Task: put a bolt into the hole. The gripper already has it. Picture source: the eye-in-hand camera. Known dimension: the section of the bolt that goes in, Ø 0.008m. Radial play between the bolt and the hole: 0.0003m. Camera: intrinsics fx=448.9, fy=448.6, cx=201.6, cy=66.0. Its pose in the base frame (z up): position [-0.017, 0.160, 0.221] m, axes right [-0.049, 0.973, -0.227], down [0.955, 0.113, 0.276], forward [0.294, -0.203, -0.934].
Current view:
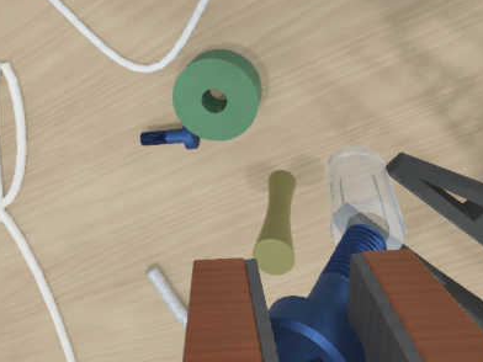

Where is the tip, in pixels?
(365, 241)
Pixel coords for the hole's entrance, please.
(367, 230)
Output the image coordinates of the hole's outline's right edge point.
(389, 228)
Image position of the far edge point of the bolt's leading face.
(368, 259)
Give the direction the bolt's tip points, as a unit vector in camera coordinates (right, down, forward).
[0.57, -0.26, 0.78]
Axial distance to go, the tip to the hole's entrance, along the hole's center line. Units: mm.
6.2 mm
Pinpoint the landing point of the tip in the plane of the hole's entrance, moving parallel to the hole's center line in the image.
(361, 221)
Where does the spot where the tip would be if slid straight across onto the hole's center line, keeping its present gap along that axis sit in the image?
(371, 250)
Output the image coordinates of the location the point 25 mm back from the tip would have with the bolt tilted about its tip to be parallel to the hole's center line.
(387, 358)
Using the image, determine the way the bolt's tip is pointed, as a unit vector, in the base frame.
[-0.05, 0.36, -0.93]
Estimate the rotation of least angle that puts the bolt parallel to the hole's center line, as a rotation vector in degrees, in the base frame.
[-22, -3, 0]
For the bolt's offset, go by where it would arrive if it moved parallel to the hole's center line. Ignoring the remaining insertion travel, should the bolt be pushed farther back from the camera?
Yes.
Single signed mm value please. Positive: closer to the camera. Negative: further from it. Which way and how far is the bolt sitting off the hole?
2.1
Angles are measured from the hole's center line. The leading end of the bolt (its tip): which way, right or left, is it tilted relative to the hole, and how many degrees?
Right, 21°
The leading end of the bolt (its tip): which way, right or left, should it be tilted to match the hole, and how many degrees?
Left, 21°
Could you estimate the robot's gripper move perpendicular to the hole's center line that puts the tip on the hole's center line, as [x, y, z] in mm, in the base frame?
[1.8, 1.3, 0.0]
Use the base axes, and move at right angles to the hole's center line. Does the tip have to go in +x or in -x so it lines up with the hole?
+x
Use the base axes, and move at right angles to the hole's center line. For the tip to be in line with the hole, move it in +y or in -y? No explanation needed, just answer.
+y
